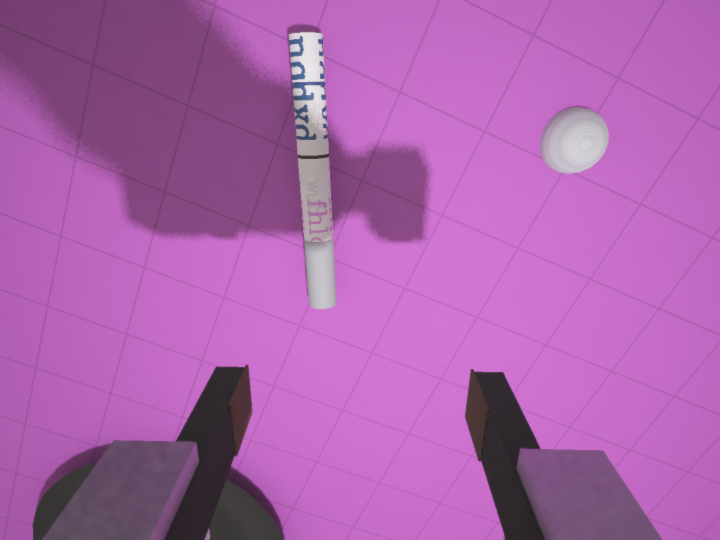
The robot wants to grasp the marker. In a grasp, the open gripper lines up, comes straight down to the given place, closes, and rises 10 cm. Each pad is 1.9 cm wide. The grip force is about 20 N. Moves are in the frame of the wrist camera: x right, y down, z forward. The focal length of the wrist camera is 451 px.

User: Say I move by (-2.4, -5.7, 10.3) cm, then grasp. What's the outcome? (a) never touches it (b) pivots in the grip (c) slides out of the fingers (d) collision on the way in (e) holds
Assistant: e
